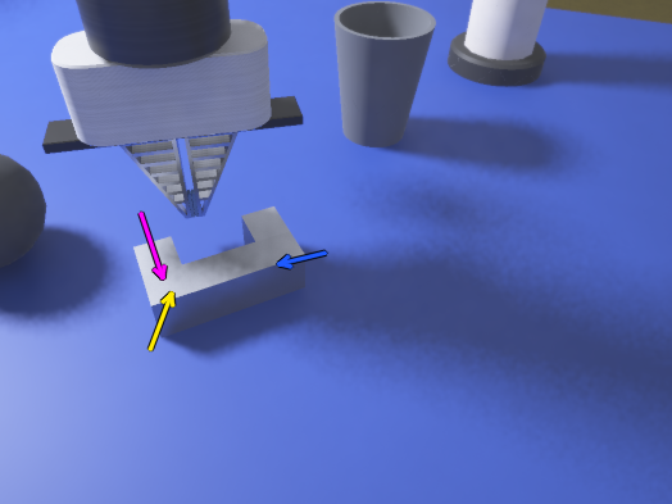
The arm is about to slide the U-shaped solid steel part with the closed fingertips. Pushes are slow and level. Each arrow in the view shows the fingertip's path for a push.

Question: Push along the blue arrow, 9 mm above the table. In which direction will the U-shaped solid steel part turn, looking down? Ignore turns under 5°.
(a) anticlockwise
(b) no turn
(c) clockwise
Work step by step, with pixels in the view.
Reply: The push goes from [325, 253] to [279, 264].
In the view, it goes mostly left.
The center of mass is at [223, 272]. Projected to the push's height, it's at [224, 277].
The push's line passes through the center of mass.
Pushing left, through the center of mass, slides it with almost no turn.
Answer: b
